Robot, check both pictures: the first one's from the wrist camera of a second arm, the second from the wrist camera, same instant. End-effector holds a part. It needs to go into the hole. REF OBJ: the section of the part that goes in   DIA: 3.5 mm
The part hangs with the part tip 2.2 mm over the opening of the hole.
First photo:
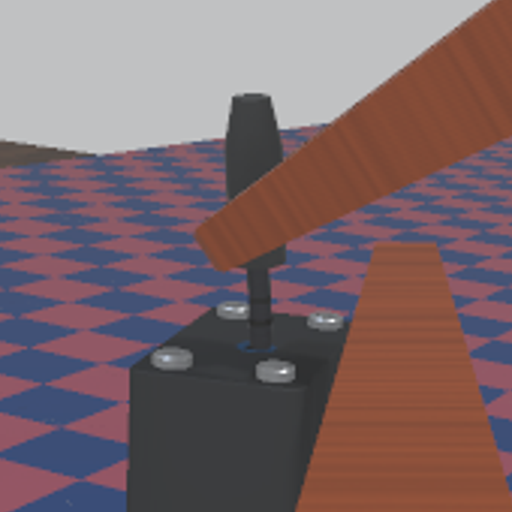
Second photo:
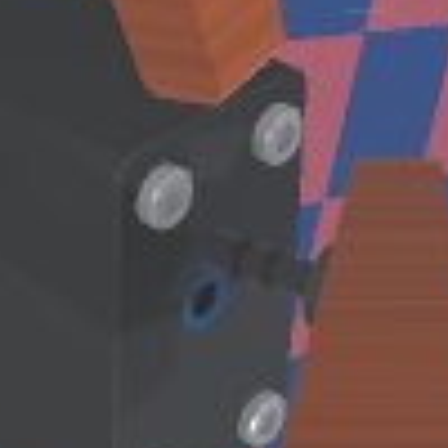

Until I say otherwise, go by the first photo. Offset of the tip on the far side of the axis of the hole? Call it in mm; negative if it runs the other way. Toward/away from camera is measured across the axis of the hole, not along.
-8.9

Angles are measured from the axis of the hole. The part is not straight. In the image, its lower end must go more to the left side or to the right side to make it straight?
left

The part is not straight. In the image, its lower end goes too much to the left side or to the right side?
right

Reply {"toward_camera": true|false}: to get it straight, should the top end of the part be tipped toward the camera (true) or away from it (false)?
{"toward_camera": false}

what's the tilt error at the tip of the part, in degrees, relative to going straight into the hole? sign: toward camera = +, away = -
-5°

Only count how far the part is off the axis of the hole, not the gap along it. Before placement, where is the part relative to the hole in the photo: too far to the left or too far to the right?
It's too far to the right.
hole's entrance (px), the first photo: [256, 347]
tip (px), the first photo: [261, 348]
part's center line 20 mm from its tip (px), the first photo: [256, 222]
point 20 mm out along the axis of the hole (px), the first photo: [262, 224]
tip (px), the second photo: [205, 246]
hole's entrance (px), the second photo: [205, 299]
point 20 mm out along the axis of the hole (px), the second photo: [370, 381]
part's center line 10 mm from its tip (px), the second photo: [293, 274]
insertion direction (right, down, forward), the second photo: [-0.80, -0.36, 0.47]
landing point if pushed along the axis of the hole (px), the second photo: [186, 237]
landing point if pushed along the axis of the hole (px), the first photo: [260, 362]
